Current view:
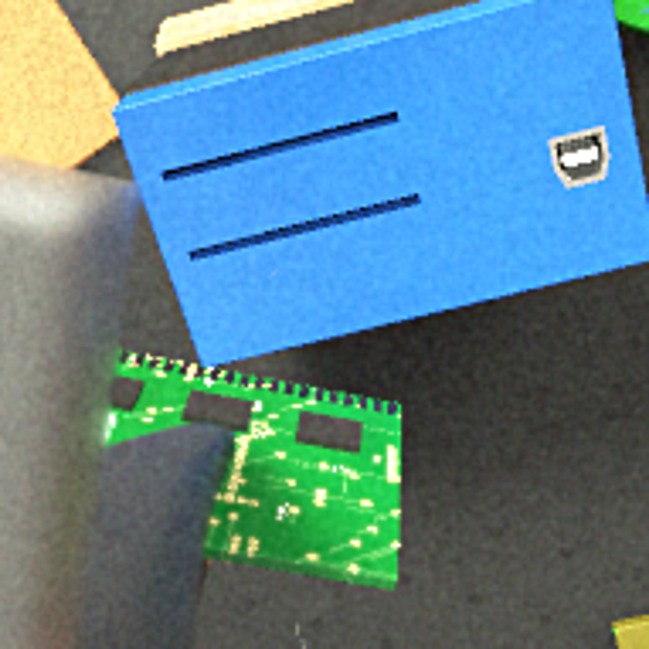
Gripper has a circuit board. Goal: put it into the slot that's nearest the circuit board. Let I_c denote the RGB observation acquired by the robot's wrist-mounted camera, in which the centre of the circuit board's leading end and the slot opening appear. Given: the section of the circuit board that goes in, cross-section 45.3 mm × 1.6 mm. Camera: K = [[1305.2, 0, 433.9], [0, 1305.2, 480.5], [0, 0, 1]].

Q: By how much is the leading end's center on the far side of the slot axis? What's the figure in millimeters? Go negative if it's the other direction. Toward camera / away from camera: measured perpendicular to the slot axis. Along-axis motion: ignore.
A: -3
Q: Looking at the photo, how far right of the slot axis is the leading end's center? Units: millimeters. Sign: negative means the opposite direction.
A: -4
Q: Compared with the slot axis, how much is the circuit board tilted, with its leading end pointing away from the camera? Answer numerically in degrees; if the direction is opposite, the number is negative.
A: -1
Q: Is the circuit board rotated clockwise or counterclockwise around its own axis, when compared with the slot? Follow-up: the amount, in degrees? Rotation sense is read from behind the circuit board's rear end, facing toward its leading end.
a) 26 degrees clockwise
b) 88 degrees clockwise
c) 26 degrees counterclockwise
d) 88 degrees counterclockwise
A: a
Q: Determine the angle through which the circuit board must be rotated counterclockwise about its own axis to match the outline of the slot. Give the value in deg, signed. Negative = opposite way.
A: +26
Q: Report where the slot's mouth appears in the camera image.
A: (303,227)
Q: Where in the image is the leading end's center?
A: (235,377)
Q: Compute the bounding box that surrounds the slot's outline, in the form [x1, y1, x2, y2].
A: [188, 193, 421, 261]
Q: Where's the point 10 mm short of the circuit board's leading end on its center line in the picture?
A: (225,408)
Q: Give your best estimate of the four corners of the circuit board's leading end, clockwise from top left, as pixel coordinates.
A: (68,340), (399,403), (396,413), (67,351)
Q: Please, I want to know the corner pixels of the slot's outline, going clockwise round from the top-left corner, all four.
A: (188,251), (418,193), (421,204), (191,261)
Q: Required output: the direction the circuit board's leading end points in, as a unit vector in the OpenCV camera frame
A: [-0.01, -0.47, 0.88]
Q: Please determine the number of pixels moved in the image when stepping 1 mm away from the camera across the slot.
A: 5.1
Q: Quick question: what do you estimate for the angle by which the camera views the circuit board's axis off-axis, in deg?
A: 25
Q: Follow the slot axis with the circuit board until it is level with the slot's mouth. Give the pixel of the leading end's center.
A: (288,209)
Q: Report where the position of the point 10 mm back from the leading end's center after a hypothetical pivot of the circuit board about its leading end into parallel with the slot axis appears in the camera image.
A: (225,408)
